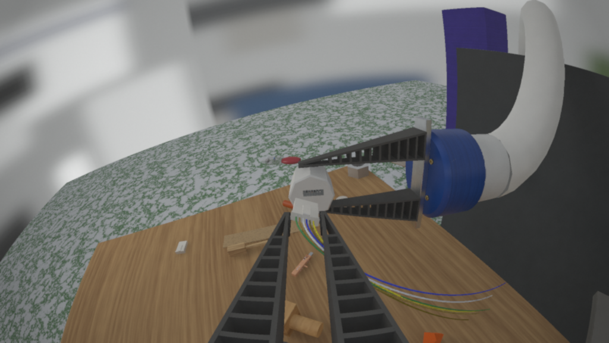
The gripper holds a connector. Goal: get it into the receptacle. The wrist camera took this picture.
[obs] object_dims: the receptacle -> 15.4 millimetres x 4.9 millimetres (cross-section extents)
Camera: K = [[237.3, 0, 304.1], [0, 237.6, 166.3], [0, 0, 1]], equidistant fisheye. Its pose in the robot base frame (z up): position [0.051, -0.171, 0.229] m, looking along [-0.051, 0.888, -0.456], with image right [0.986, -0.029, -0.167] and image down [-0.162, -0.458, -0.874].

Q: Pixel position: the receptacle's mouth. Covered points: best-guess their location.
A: [313, 192]
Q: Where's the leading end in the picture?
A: [305, 203]
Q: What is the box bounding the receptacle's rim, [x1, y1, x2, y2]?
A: [302, 189, 323, 196]
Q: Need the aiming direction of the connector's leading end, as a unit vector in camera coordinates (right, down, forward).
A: [0.03, -0.23, 0.97]
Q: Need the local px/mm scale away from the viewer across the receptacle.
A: 1.2
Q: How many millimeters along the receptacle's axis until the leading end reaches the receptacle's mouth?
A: 21.5 mm
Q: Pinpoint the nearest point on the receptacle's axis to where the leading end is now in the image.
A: [314, 206]
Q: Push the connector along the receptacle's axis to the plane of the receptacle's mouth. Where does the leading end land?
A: [305, 190]
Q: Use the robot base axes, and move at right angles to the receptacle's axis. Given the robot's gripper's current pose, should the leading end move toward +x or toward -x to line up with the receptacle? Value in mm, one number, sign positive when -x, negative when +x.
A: -5.1
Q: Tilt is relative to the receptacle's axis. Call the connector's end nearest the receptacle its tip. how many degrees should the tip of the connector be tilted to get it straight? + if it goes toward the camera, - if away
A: +5°
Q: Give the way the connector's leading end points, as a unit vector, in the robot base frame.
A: [0.02, 0.97, -0.25]
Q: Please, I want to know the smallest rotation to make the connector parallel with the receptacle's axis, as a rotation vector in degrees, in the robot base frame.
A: [6, 0, 1]
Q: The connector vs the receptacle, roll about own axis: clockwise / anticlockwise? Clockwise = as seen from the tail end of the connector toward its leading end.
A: clockwise
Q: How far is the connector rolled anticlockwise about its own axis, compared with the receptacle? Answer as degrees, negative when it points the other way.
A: -19
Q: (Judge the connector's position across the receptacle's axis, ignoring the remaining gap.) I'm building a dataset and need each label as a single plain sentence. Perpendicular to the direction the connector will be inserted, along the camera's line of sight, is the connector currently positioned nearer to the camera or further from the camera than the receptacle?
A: It is positioned nearer to the camera.
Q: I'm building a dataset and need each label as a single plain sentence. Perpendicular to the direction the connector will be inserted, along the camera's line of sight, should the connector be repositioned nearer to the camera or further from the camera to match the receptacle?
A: It should be repositioned further from the camera.
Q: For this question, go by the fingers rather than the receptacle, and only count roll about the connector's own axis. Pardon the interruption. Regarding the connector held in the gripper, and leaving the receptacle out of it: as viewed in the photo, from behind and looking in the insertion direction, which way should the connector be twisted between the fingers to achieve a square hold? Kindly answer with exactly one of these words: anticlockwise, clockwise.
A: anticlockwise
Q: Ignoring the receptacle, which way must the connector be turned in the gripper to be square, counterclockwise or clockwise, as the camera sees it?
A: It must be turned counterclockwise in the gripper.
